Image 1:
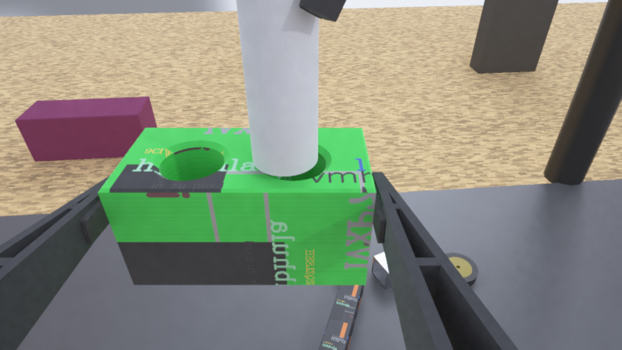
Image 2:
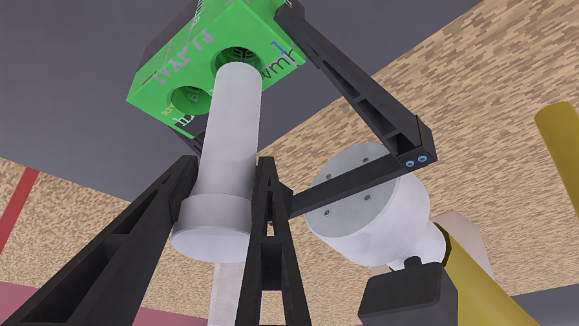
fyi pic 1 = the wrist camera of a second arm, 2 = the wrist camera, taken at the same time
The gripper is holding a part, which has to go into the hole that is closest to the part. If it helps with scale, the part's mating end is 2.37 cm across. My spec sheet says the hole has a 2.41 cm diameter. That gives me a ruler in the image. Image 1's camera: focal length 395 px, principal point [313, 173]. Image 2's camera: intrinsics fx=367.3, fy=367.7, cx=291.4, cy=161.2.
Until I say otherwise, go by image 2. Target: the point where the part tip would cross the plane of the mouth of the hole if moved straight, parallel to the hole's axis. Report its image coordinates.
[239, 76]
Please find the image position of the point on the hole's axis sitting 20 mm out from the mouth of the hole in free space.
[234, 97]
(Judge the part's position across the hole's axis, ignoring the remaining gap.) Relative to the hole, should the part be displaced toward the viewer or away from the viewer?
Toward the viewer
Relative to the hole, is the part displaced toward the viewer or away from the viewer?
Away from the viewer
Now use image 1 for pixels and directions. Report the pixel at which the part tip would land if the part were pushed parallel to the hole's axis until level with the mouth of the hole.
[285, 164]
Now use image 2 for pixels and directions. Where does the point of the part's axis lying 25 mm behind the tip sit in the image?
[234, 116]
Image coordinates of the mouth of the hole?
[238, 69]
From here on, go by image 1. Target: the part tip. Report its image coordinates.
[285, 157]
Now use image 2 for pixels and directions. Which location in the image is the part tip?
[239, 80]
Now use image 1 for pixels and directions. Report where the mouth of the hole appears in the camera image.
[294, 159]
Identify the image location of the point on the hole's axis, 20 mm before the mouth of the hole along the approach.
[292, 110]
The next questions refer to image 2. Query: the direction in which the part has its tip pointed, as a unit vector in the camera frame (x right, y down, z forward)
[0.01, -0.82, 0.58]
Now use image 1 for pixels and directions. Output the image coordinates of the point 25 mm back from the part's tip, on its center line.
[282, 93]
